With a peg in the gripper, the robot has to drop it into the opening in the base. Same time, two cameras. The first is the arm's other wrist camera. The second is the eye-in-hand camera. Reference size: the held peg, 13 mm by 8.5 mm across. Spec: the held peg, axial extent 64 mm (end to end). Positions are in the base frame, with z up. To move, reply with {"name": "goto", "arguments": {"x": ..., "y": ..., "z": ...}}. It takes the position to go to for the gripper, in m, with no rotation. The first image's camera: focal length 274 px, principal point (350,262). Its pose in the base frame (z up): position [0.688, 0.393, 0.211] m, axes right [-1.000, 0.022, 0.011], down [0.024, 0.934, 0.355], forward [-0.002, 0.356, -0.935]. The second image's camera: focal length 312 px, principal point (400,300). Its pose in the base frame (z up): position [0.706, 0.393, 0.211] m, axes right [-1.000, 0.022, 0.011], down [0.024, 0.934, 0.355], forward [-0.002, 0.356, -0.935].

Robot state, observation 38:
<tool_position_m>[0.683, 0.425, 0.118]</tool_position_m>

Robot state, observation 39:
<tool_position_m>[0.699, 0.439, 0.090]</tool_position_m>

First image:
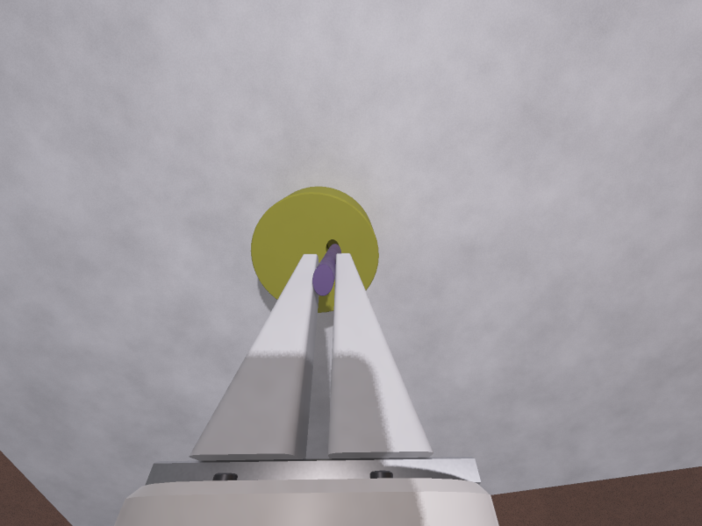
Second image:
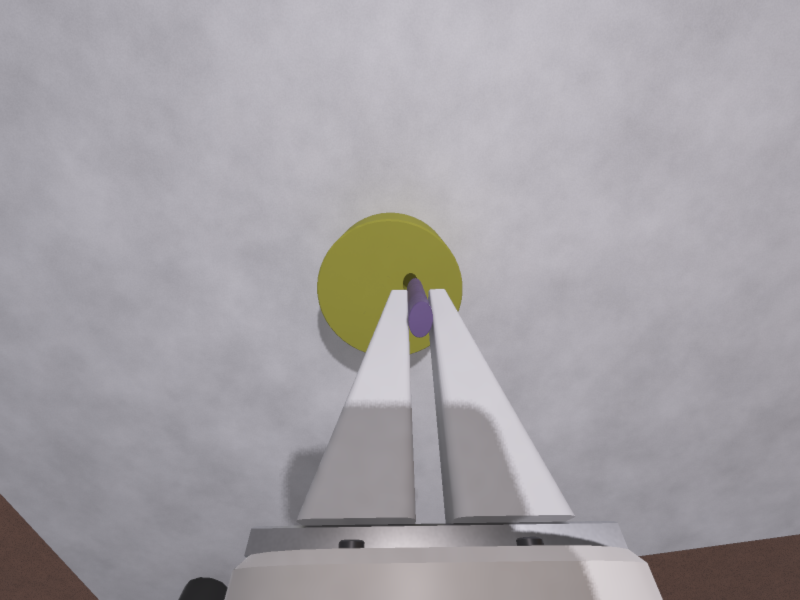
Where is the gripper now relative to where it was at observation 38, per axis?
[0.016, 0.014, -0.028]

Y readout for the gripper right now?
0.439 m

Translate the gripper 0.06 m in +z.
{"name": "goto", "arguments": {"x": 0.699, "y": 0.439, "z": 0.150}}

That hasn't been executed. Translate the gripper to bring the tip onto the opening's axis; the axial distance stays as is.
{"name": "goto", "arguments": {"x": 0.701, "y": 0.439, "z": 0.090}}
